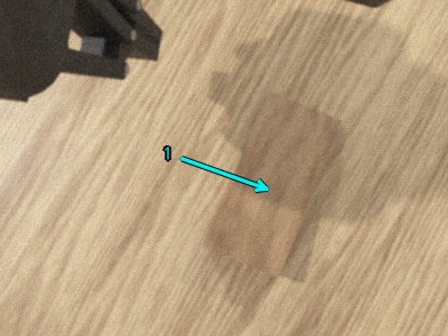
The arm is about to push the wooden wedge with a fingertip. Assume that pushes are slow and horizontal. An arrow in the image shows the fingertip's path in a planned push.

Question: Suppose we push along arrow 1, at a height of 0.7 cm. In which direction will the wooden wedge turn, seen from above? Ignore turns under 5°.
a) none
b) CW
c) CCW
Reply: b
